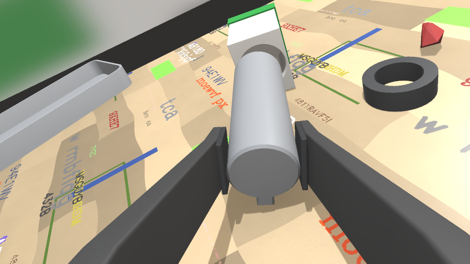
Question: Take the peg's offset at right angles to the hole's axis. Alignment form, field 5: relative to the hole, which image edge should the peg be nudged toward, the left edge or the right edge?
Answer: Right edge
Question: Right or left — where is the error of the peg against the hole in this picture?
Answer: Left
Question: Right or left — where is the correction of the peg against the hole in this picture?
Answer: Right
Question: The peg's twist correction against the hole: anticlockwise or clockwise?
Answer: The twist correction is anticlockwise.
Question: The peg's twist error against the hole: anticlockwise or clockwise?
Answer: The twist error is clockwise.
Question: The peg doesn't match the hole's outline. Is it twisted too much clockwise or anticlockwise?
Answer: clockwise
